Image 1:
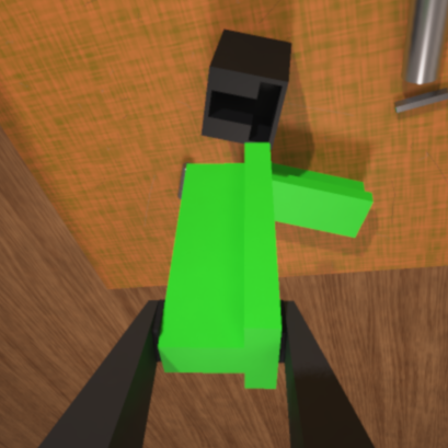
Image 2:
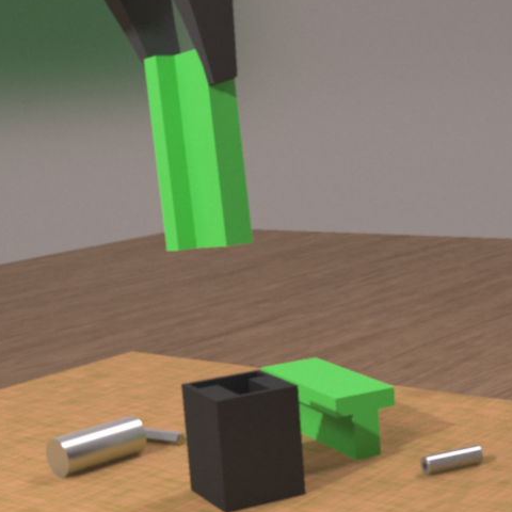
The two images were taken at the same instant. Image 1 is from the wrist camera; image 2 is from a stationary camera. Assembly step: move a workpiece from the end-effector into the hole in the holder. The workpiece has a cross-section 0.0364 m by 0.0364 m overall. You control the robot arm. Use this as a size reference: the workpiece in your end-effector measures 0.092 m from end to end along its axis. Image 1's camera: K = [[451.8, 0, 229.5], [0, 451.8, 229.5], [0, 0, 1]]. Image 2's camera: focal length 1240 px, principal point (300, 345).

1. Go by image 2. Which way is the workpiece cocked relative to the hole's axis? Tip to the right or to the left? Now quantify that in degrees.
2° right

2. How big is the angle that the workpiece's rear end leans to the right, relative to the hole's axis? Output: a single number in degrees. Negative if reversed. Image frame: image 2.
-2

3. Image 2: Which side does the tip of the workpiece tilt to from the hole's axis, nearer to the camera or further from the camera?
nearer

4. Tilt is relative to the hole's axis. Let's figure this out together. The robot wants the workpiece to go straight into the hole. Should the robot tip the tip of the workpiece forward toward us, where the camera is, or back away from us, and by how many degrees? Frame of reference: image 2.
Back away from us, 6 degrees.

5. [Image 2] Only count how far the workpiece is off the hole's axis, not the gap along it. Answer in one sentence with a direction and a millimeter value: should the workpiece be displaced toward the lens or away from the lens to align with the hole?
It should be displaced 1.3 mm away from the lens.

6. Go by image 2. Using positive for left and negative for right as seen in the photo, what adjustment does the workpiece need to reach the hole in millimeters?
-4.3 mm

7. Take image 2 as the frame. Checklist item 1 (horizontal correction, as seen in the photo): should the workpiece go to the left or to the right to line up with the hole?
Right

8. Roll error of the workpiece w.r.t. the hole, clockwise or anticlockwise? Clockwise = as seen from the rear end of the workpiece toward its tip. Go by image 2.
anticlockwise
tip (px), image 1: (228, 177)
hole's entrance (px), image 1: (242, 110)
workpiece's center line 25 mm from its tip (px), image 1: (226, 214)
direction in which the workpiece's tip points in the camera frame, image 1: [0.03, -0.70, 0.71]
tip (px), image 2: (218, 245)
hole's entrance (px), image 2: (238, 384)
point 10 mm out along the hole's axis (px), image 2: (237, 365)
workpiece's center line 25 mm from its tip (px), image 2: (212, 194)
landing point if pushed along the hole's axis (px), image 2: (230, 385)
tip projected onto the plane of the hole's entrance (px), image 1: (244, 103)
